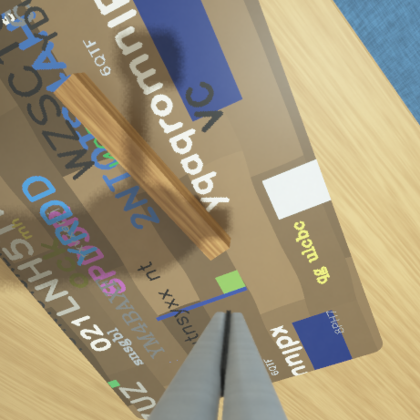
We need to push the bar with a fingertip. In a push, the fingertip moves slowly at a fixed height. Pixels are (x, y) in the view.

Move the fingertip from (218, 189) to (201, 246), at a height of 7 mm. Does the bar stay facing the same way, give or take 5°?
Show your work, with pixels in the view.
In the view, it goes mostly down.
The center of mass is at (152, 174).
The push's line passes right of the center of mass.
Pushing down, right of the center of mass, turns it clockwise.
Answer: No
